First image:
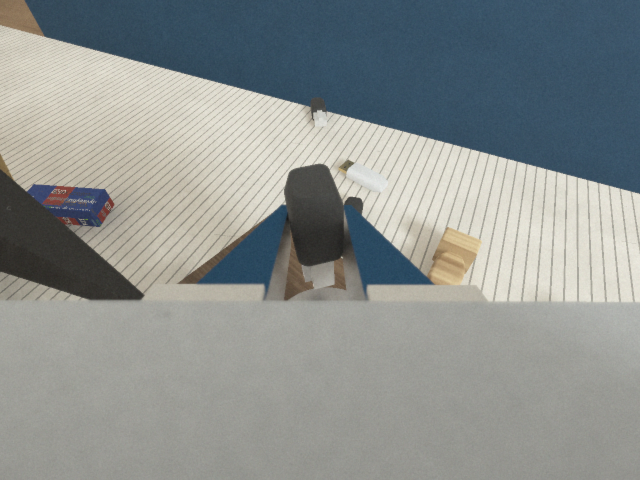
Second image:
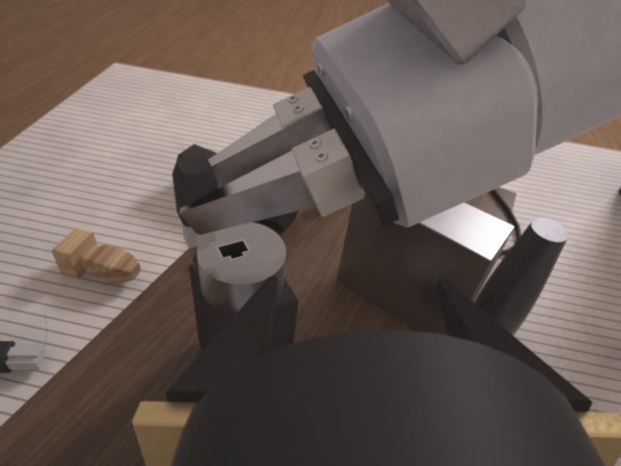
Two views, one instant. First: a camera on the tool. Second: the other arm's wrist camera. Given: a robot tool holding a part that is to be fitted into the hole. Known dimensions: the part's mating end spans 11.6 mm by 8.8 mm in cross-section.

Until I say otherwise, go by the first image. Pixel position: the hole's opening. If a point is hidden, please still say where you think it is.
[332, 329]
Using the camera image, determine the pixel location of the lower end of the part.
[320, 272]
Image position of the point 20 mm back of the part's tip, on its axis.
[316, 233]
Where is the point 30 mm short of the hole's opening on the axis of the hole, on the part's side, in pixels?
[337, 280]
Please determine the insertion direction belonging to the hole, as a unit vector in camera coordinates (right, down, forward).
[-0.01, 0.63, 0.78]
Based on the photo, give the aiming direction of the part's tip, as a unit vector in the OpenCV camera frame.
[0.05, 0.62, 0.78]
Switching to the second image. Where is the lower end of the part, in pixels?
[199, 239]
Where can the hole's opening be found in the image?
[233, 248]
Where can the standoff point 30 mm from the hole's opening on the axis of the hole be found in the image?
[231, 197]
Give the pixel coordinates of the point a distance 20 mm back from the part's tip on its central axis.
[197, 204]
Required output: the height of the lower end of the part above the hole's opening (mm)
12.2
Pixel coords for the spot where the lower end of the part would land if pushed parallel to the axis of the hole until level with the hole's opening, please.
[201, 259]
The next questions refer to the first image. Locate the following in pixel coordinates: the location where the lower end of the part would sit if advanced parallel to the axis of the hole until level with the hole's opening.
[319, 291]
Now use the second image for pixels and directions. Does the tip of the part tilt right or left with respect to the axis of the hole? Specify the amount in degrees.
1 deg left
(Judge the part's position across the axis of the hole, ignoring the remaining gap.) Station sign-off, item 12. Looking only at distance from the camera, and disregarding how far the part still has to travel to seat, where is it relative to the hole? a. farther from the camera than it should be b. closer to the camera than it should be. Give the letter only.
b
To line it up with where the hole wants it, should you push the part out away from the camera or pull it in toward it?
Push out
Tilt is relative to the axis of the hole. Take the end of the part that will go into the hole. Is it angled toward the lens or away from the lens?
Away from the lens
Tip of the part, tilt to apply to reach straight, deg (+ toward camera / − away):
4°
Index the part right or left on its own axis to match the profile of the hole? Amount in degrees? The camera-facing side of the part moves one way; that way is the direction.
1 deg left
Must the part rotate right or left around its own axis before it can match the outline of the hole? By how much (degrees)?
1 deg left
